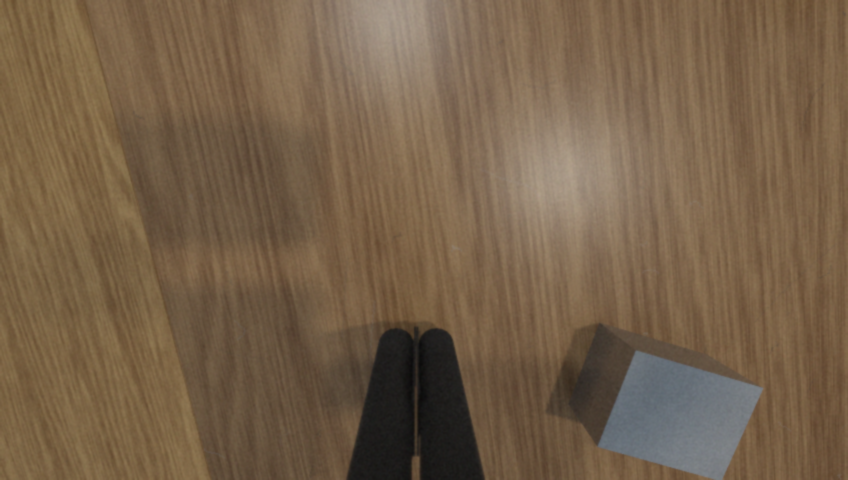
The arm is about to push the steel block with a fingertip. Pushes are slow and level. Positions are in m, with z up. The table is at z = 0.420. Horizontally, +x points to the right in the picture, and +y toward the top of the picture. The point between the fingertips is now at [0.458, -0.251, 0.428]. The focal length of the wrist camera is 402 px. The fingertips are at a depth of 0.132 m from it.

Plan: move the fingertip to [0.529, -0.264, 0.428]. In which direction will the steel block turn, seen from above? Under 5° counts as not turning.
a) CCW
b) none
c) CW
b

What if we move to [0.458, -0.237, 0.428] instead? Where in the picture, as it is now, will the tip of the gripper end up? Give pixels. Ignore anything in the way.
[416, 306]

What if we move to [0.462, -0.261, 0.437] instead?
[431, 390]

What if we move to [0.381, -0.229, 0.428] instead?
[173, 284]

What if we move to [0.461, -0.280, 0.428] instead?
[424, 429]
